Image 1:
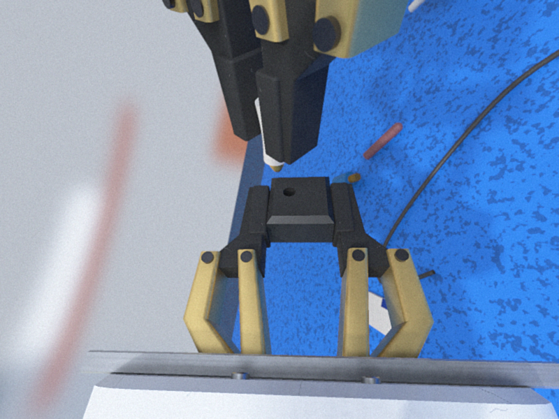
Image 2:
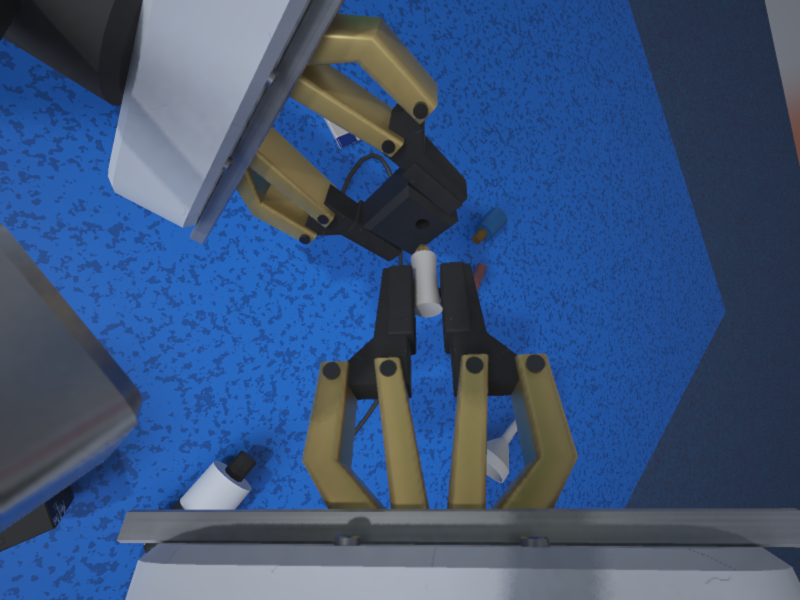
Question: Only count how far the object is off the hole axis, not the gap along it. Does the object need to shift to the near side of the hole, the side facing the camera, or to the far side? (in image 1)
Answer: far
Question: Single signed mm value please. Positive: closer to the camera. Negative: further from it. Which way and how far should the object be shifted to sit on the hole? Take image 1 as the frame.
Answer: -4.5
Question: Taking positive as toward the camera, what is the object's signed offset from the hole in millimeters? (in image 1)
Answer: +4.5 mm
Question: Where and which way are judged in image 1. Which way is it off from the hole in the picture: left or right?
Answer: Left
